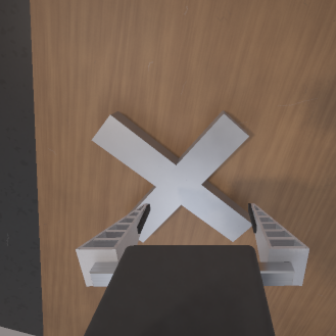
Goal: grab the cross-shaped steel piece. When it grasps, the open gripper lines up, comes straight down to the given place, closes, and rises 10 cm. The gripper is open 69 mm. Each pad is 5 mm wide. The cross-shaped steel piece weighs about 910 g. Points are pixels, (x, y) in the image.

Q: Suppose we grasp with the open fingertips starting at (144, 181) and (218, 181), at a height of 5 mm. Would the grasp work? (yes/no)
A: yes
